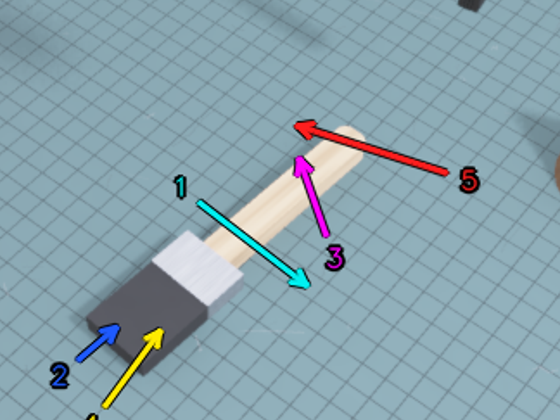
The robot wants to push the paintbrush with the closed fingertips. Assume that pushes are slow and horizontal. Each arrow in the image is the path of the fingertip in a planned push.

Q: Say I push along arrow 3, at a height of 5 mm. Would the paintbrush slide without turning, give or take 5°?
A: No
